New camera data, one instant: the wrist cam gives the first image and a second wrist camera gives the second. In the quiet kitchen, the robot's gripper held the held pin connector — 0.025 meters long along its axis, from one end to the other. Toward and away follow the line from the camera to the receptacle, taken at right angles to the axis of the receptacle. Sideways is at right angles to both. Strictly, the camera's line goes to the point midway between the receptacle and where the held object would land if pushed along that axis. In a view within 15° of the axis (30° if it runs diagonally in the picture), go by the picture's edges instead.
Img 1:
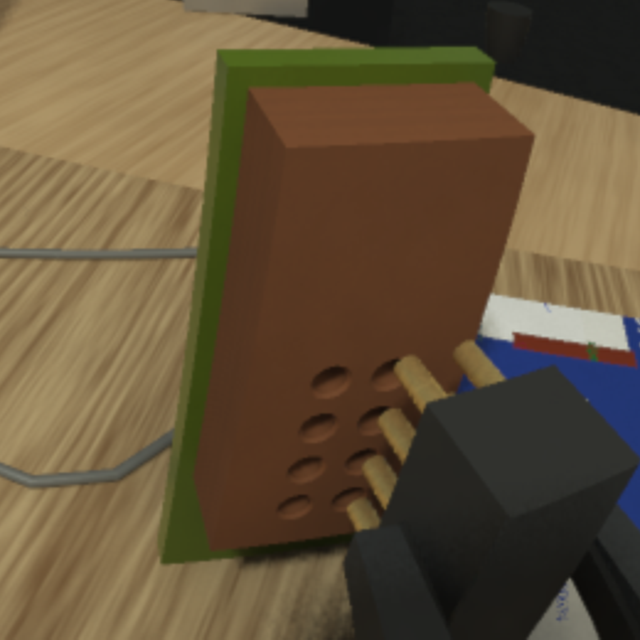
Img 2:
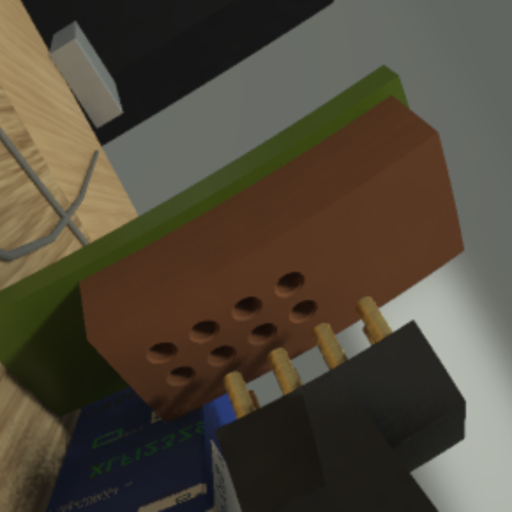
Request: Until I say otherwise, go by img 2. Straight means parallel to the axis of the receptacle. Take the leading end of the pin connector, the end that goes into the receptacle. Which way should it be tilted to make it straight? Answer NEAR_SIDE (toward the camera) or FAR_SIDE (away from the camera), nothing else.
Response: FAR_SIDE
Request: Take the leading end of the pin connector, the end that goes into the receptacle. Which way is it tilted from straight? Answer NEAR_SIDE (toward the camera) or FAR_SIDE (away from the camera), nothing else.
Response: NEAR_SIDE
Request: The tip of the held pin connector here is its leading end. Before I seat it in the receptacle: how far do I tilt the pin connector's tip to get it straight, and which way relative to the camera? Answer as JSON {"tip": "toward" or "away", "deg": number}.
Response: {"tip": "away", "deg": 7}
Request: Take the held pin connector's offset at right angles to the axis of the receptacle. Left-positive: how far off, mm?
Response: -9.2 mm
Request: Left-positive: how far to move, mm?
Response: 9.2 mm
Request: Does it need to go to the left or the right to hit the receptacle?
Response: left
